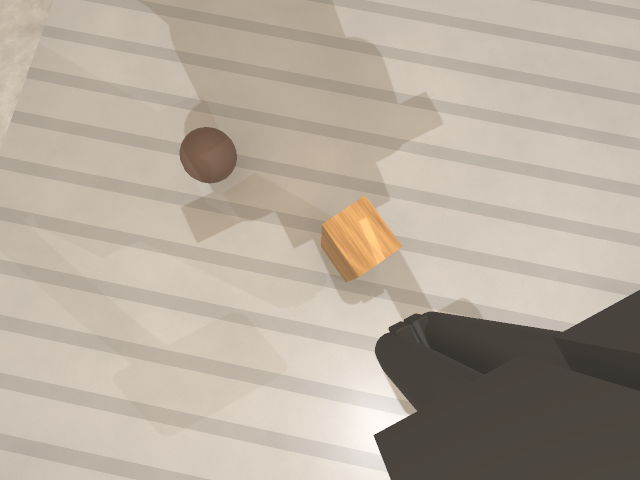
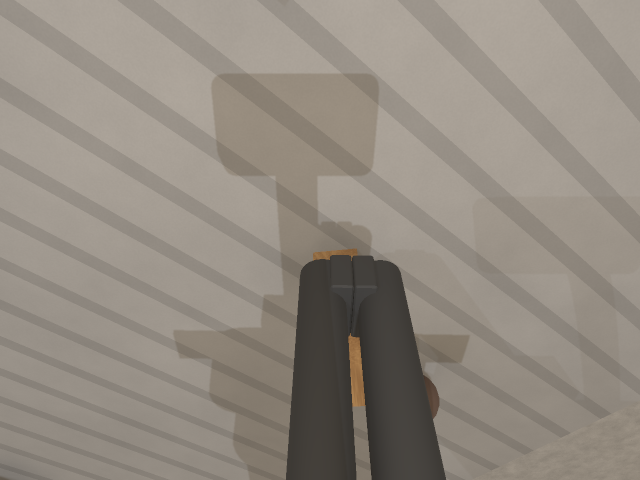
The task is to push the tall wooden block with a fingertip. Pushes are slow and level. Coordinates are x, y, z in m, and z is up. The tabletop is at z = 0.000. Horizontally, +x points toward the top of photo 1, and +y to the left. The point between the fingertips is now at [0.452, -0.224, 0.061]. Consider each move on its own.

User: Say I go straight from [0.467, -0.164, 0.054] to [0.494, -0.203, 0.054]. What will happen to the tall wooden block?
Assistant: It starts to tip over.

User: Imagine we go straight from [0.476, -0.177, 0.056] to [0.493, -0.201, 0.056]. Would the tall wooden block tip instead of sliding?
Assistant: Yes.

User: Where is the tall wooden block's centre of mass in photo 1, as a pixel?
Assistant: [353, 246]
